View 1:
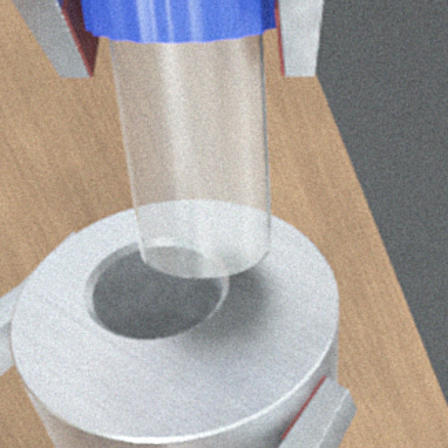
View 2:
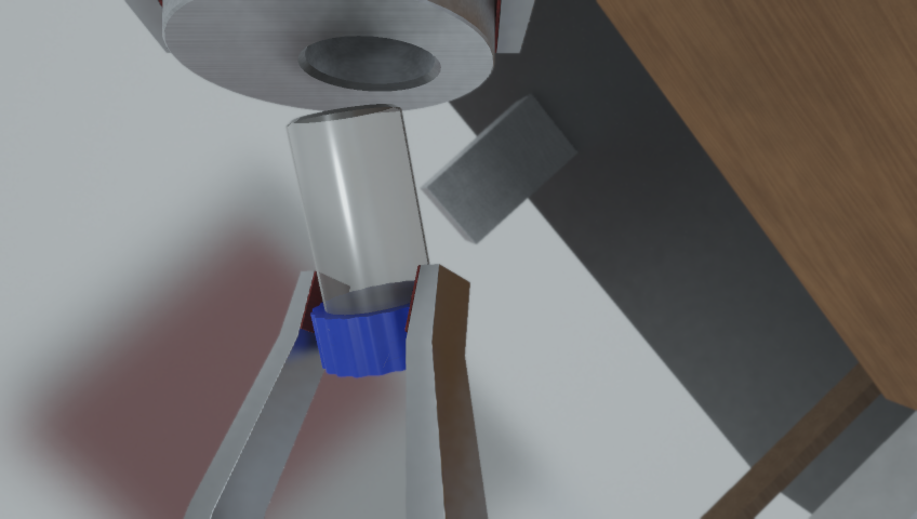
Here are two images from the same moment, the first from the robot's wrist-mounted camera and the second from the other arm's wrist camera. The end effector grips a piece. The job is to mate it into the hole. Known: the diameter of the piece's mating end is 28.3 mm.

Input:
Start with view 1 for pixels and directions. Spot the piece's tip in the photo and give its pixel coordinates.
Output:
(207, 250)
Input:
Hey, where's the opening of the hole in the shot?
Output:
(156, 285)
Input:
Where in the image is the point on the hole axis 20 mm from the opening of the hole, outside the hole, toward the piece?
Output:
(139, 216)
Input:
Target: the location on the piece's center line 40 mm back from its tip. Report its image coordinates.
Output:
(188, 59)
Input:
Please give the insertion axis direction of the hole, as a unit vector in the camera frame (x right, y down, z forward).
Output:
[0.00, 0.65, 0.76]
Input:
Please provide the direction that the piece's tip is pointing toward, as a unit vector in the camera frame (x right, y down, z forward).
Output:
[0.00, 0.84, 0.54]
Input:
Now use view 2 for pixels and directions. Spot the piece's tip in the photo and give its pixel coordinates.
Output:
(343, 113)
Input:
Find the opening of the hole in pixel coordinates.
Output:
(370, 67)
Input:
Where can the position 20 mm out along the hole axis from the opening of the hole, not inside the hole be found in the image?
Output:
(369, 153)
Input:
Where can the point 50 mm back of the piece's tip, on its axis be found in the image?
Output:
(382, 310)
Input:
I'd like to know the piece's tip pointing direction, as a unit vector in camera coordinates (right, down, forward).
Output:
[-0.17, -0.97, -0.17]
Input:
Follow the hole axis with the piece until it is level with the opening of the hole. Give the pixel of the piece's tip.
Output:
(344, 82)
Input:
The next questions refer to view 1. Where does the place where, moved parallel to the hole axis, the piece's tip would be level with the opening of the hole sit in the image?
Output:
(211, 275)
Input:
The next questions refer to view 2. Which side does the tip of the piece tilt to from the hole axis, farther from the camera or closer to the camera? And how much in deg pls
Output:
Closer, 12°
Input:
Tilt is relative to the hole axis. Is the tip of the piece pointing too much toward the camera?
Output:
Yes
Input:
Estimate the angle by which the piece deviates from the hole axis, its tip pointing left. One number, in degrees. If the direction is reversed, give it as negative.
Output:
12
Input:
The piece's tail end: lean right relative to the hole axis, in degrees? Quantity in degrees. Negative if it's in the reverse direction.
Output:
12
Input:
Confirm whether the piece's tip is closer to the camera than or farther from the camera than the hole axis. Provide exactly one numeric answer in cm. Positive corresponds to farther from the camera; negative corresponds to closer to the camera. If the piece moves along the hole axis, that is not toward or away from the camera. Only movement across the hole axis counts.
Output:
1.07
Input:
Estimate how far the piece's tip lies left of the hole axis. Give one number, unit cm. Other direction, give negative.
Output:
0.61
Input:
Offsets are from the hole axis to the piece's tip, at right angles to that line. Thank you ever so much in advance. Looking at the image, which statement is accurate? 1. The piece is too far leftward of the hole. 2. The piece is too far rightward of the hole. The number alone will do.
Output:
1
